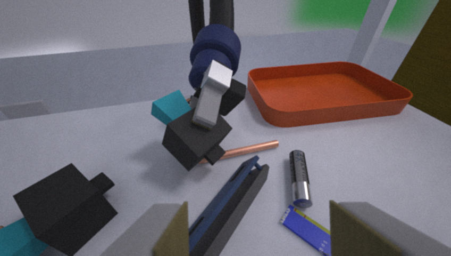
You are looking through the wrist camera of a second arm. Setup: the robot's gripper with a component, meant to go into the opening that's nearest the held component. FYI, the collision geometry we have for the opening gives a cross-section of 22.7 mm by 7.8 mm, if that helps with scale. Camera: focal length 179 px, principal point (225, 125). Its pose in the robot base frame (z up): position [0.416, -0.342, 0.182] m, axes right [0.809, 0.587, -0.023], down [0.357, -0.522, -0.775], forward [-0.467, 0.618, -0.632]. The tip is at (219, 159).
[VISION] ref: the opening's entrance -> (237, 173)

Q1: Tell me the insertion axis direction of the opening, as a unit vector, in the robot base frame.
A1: [0.82, 0.00, -0.57]
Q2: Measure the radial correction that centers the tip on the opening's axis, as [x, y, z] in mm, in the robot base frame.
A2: [4.3, 0.4, 6.3]
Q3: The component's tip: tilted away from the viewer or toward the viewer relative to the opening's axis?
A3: toward
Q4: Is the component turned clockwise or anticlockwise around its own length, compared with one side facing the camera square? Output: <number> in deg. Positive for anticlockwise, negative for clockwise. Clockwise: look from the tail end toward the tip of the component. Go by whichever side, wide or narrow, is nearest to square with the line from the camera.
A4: 31
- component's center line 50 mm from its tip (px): (189, 127)
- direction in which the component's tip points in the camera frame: [0.70, 0.71, -0.11]
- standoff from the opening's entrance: 23.9 mm
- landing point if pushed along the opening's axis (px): (234, 175)
